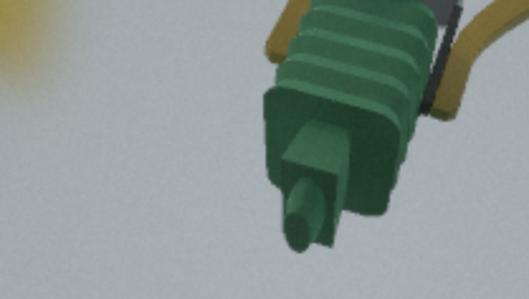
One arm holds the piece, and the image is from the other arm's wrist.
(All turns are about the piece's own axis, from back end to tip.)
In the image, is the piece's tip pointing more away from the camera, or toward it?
toward
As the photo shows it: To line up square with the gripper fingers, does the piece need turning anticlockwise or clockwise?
clockwise
